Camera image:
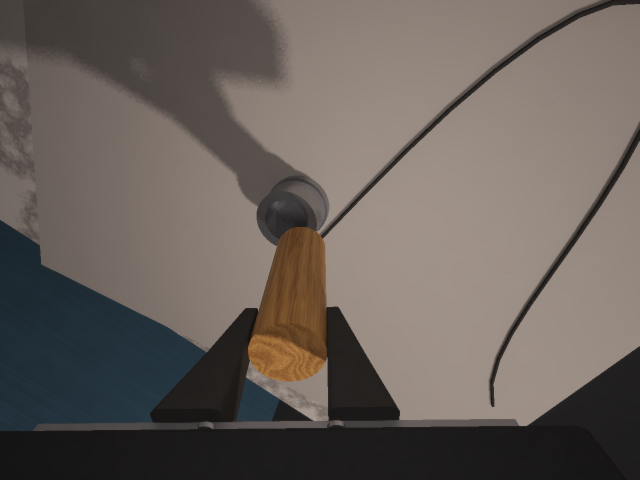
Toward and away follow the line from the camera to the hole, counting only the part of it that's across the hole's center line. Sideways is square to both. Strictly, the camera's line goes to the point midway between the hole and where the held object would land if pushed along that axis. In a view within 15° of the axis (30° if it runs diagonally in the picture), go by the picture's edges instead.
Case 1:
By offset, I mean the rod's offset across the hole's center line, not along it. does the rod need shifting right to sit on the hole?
no
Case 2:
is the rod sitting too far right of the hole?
yes
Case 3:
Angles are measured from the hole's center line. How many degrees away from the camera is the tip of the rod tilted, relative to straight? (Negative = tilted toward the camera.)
7°
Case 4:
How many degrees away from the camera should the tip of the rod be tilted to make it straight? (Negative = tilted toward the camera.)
-7°
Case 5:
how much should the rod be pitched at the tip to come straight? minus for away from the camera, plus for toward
+7°
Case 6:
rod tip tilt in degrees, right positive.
-10
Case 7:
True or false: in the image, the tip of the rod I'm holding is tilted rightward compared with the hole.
False
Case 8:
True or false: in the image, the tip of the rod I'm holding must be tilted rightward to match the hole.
True
